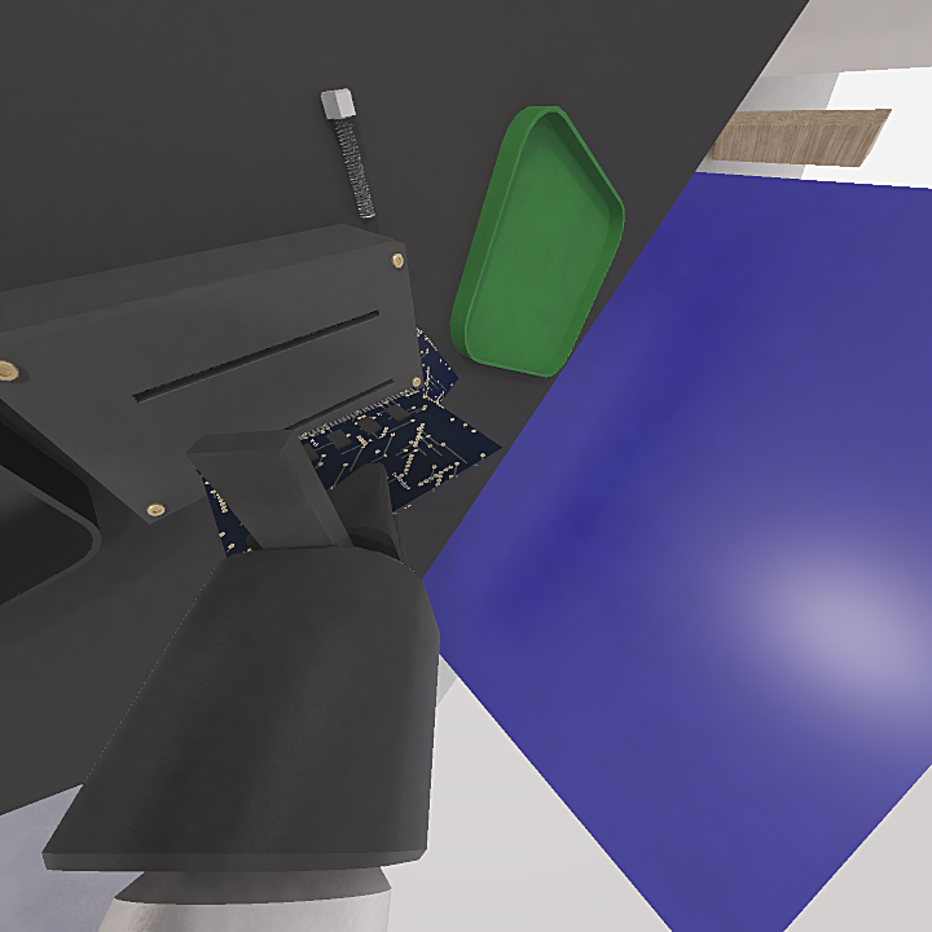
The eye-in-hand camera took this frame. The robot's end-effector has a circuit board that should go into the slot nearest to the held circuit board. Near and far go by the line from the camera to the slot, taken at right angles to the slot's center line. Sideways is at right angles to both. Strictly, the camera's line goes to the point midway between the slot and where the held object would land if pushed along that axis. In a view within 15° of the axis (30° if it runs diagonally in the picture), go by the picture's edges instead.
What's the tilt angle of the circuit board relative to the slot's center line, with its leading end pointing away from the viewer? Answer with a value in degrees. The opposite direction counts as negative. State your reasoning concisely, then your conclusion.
If it were straight, the circuit board would be seen about 37° from end-on
It's seen about 32° from end-on
Its back end leans 37 - 32 = 5° toward the viewer, so its leading end points away from the viewer
Answer: +5

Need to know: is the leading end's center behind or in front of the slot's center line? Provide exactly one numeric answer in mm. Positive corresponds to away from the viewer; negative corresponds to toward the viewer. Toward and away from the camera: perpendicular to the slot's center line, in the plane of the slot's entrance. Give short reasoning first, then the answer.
Leading end at [321, 427], slot at [309, 420]
Gap along the axis ≈ 15.2 mm
Pushed straight in, it lands at [306, 413]
Its miss has a component of 7.4 px toward the viewer
Scale that way ≈ 1.92 px/mm
Offset = 7.4 / 1.92 = 3.9 mm
Answer: -3.9

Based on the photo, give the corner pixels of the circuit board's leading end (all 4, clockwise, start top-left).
[208, 474], [408, 388], [409, 391], [210, 477]

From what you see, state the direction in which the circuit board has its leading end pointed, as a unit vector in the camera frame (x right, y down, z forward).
[-0.62, -0.51, 0.60]
